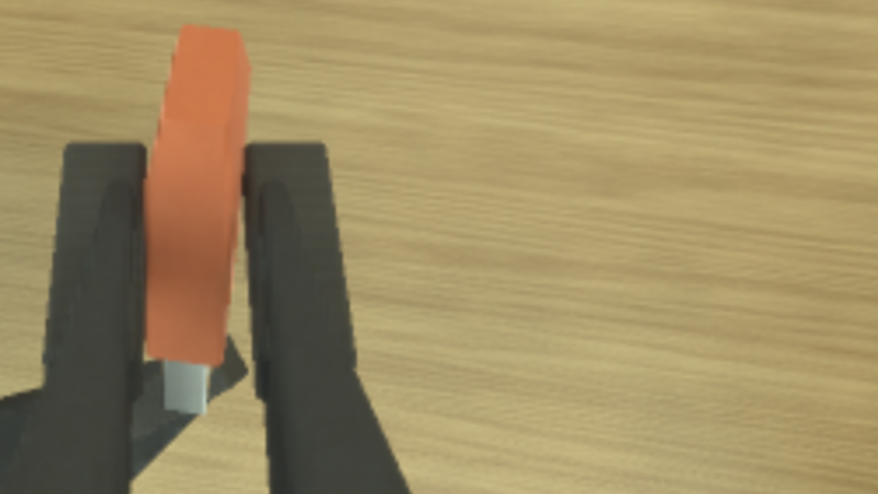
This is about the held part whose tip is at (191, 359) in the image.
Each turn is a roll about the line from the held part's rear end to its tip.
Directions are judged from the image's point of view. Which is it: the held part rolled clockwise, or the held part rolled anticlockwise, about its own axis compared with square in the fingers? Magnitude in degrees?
Clockwise, 9 deg

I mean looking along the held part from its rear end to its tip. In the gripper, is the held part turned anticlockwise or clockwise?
Clockwise

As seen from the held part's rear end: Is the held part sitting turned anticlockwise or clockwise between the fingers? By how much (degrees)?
Clockwise, 9 deg

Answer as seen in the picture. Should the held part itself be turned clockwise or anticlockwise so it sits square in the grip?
Anticlockwise
